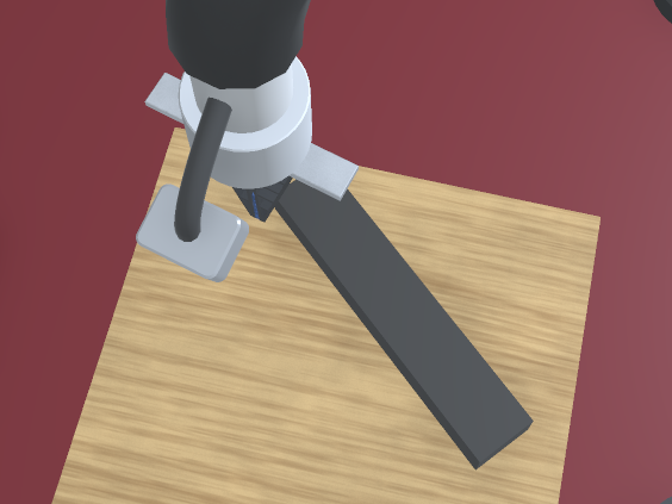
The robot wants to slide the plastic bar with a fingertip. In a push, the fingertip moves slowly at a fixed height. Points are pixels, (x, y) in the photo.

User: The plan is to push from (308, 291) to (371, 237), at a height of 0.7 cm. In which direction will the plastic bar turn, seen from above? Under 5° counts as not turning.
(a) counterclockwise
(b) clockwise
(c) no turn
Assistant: b
